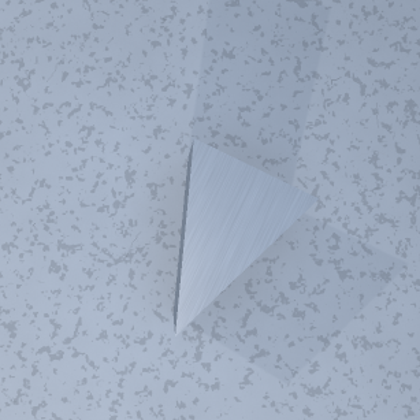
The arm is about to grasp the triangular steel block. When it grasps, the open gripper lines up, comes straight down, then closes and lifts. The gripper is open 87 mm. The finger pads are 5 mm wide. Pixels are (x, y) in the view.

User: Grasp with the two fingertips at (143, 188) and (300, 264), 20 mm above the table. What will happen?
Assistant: It's held firmly, and lifts cleanly.
